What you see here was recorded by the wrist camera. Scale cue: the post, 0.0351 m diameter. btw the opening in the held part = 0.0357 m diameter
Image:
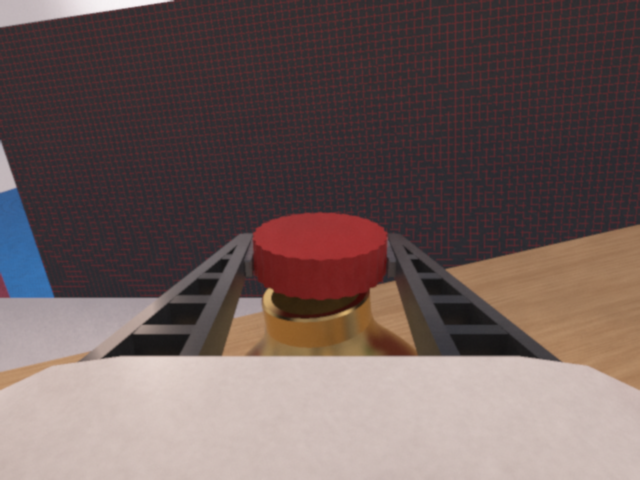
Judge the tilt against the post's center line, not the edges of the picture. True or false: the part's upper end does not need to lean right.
true
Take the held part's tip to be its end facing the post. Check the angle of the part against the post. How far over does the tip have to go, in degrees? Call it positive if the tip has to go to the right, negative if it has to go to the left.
+6°
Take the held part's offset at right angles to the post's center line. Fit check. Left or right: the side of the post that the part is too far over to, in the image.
Right
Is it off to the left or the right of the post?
right
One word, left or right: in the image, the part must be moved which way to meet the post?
left
